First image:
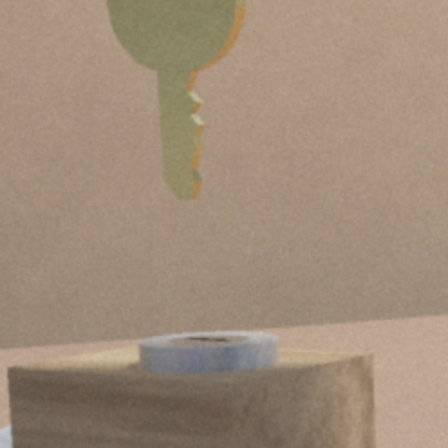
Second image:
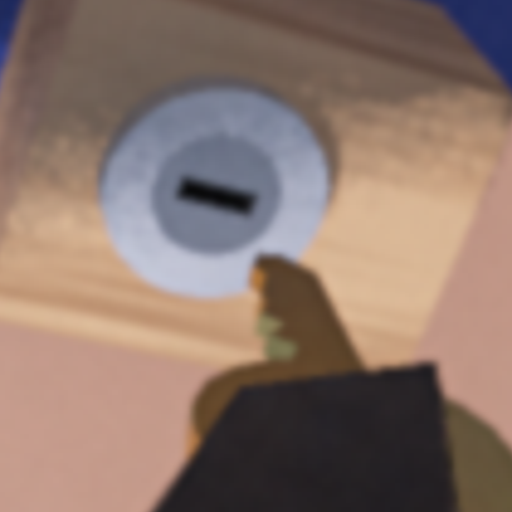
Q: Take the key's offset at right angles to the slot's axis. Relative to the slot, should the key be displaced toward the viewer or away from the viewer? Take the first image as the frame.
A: Away from the viewer
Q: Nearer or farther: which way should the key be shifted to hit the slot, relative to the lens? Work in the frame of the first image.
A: Farther
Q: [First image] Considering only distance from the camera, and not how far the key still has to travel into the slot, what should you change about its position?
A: Move it farther from the camera
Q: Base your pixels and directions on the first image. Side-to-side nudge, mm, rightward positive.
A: 2.2 mm
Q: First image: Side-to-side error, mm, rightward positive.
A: -2.2 mm
